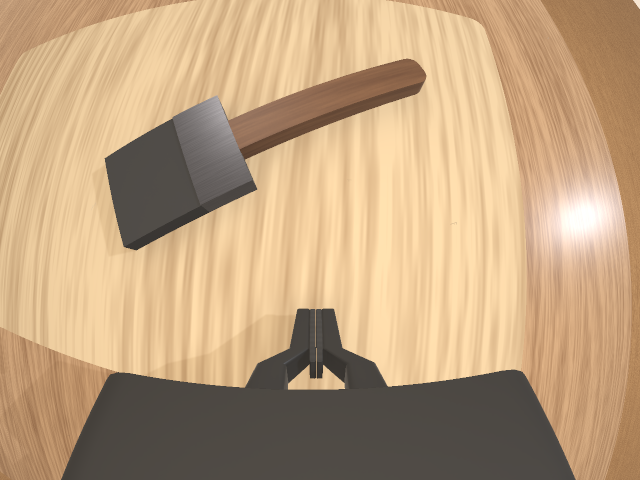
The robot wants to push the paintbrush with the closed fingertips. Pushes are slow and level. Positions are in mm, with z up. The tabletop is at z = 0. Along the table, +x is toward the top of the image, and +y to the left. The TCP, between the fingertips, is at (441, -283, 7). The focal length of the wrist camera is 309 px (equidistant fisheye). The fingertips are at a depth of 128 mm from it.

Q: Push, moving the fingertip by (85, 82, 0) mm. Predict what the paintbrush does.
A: It slides, and turns clockwise by about 30° (seen from above).
